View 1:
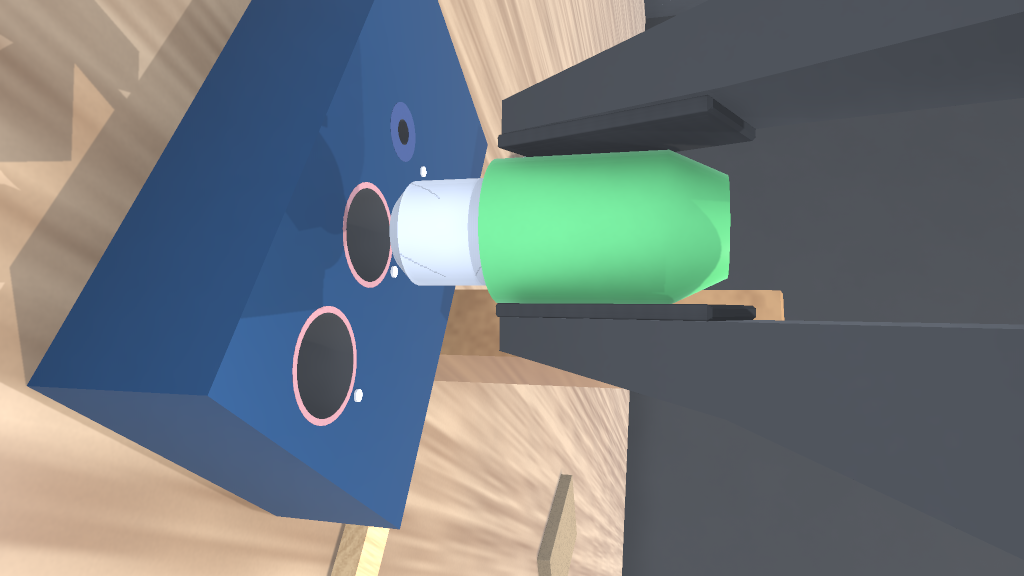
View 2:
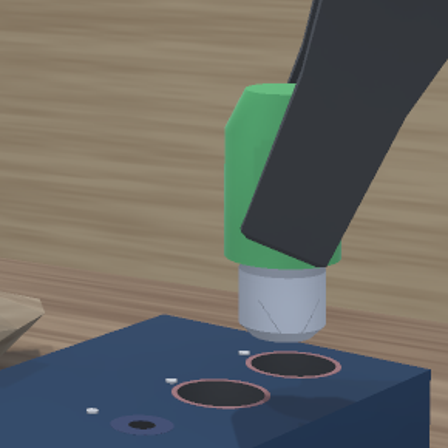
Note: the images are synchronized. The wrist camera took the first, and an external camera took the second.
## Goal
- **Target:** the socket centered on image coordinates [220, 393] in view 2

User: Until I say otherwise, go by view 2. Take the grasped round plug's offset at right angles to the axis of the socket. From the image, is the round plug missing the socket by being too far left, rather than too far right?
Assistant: No
